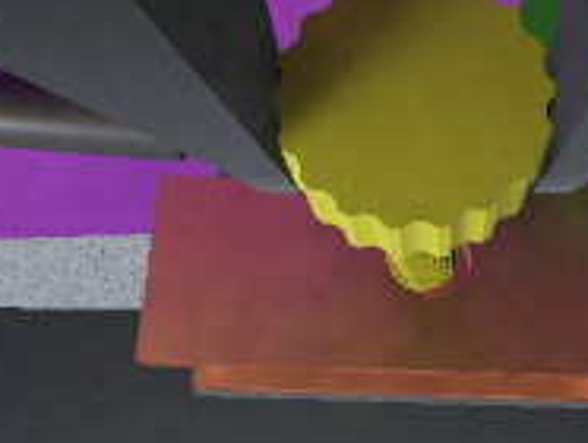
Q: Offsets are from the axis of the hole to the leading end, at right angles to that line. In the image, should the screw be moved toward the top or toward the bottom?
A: Top
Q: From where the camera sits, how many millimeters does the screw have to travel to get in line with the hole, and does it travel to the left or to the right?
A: 2 mm, to the right
